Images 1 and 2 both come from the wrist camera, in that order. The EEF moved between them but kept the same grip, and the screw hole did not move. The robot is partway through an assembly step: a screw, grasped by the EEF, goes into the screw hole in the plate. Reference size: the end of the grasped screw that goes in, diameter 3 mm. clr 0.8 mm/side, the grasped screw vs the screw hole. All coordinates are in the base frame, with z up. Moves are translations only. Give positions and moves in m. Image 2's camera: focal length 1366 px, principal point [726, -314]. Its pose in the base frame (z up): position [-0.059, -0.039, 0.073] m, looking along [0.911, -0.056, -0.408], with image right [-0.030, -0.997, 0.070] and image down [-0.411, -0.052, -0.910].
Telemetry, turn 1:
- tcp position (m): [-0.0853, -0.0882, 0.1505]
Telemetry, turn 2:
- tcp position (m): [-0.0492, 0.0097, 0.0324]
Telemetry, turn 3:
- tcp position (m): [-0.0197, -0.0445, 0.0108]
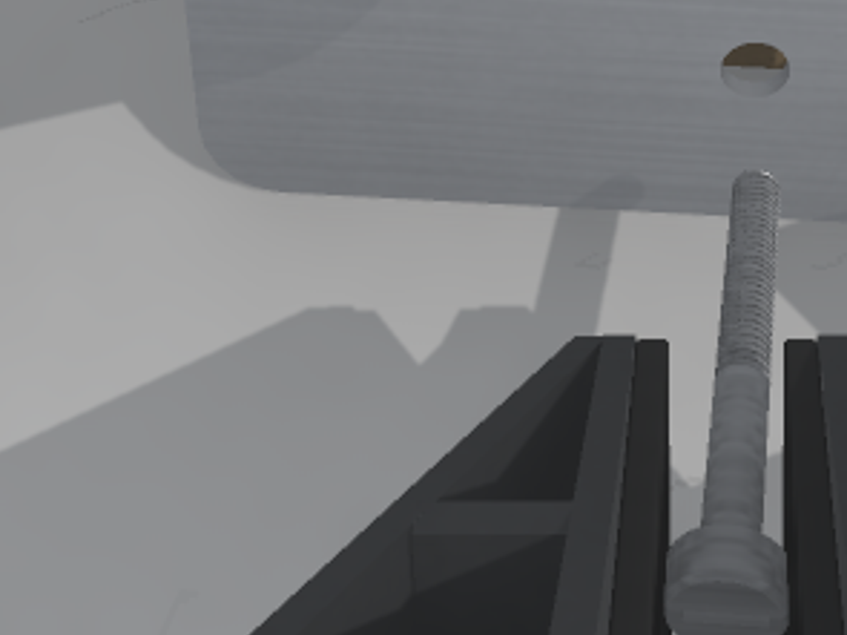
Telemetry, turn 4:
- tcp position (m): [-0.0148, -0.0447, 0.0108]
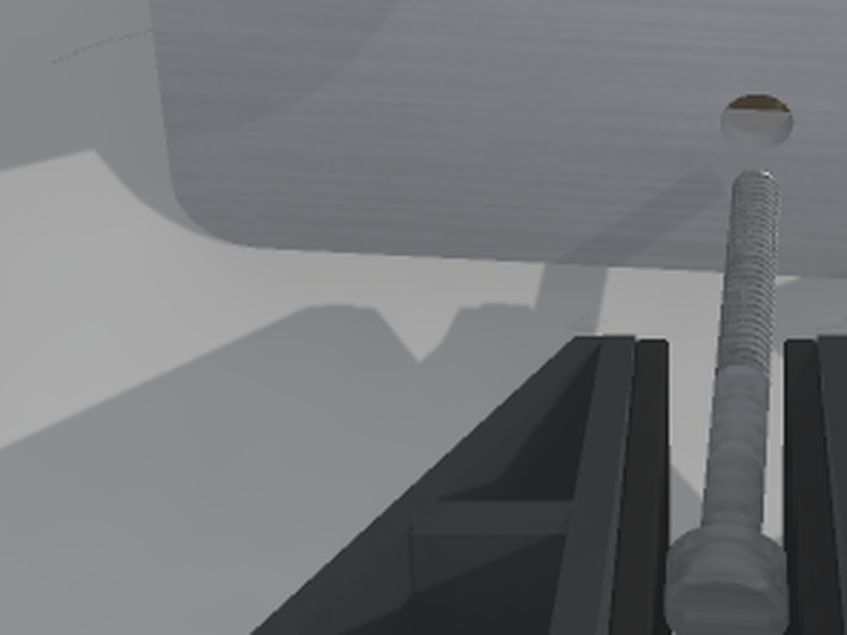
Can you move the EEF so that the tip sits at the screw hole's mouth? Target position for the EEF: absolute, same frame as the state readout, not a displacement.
[-0.0118, -0.0447, 0.0131]

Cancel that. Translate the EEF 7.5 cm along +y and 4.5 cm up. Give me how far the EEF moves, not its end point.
[0.0000, 0.0750, 0.0450]

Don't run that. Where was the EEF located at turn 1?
[-0.0853, -0.0882, 0.1505]
